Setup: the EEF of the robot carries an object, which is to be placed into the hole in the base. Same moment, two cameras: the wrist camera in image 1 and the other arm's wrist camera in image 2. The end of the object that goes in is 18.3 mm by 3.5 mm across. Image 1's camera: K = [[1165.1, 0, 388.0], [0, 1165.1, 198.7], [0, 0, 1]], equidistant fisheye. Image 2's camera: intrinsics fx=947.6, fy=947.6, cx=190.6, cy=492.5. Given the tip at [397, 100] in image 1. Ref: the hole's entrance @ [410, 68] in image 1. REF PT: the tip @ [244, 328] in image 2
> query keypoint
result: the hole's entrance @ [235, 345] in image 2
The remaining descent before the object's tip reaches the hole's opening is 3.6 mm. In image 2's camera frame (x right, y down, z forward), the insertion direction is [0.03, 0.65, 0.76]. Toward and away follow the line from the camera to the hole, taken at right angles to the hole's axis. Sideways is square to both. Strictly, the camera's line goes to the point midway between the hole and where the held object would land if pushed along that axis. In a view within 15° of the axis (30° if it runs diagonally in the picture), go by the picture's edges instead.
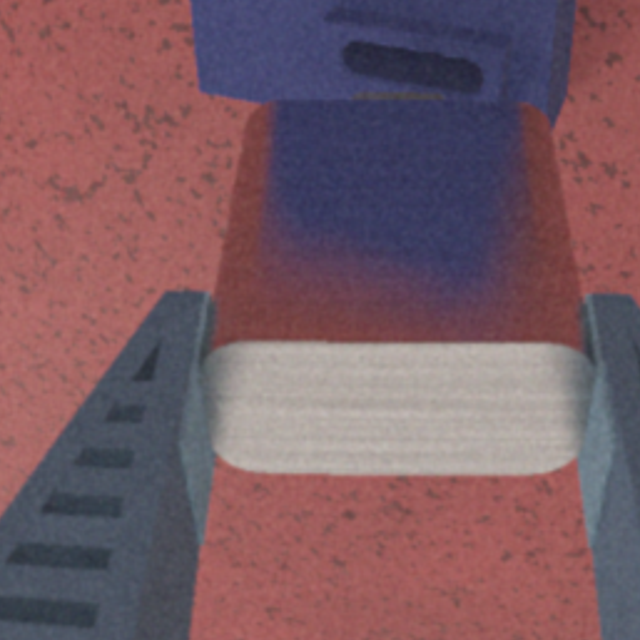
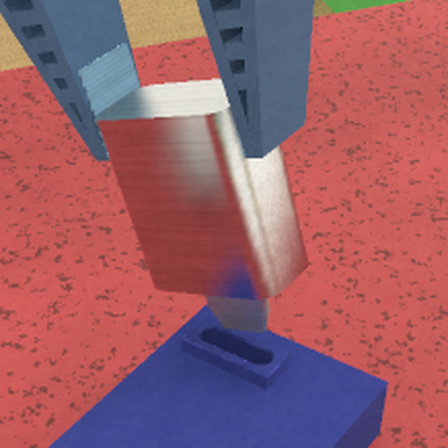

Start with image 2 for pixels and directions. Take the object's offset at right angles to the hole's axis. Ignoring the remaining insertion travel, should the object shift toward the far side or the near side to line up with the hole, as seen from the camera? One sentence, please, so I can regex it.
It should shift toward the near side.
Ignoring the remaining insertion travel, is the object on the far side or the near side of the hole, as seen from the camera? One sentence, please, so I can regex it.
It is on the far side.
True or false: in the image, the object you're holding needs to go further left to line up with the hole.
True
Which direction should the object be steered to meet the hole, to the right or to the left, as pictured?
It should be steered to the left.
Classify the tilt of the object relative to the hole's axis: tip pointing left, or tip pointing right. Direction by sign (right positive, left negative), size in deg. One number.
15
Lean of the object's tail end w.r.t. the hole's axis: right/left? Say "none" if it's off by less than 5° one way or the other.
Left
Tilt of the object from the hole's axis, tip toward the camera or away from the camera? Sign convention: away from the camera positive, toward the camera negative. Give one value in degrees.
-11
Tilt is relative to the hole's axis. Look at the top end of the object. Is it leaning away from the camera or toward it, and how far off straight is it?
Away from the camera, 11 degrees
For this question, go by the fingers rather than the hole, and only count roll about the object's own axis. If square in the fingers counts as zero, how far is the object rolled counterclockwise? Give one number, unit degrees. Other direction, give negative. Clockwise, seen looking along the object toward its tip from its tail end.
0
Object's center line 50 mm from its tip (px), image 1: [397, 368]
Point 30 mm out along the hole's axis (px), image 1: [331, 195]
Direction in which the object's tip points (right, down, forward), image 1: [0.01, -0.61, 0.79]
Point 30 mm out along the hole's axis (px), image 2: [236, 241]
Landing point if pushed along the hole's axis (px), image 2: [244, 339]
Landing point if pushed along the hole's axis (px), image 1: [406, 86]
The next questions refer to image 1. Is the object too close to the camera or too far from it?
Too far
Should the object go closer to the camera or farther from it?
Closer
